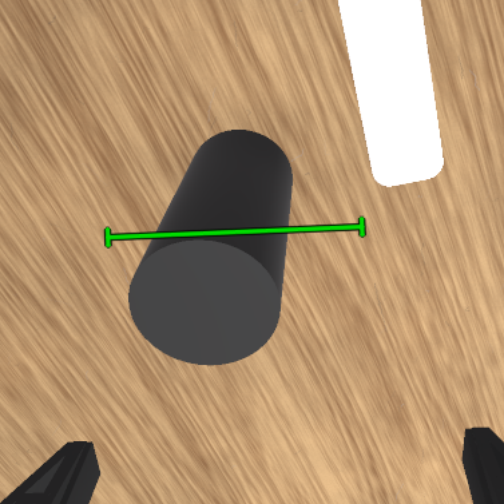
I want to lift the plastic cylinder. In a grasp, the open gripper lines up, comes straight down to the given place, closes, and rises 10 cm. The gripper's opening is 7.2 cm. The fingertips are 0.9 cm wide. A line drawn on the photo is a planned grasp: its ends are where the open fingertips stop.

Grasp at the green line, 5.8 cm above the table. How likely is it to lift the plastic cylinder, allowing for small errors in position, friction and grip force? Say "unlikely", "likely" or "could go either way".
likely
